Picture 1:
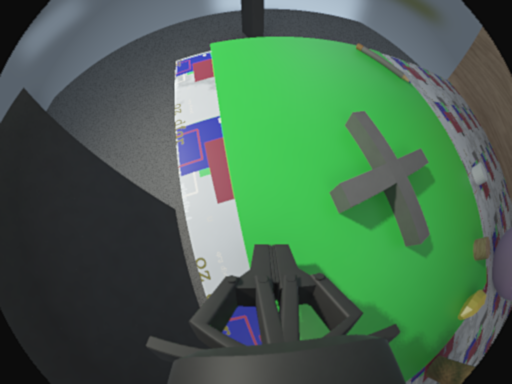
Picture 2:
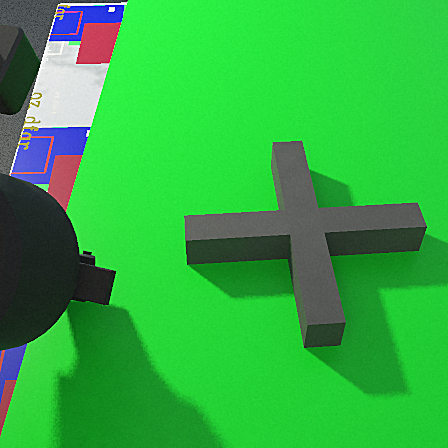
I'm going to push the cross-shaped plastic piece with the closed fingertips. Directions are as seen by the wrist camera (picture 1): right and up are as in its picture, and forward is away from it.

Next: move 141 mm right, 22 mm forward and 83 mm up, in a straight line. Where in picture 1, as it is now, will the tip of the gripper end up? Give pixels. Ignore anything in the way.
[400, 152]

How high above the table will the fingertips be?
20 mm

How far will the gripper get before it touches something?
About 55 mm
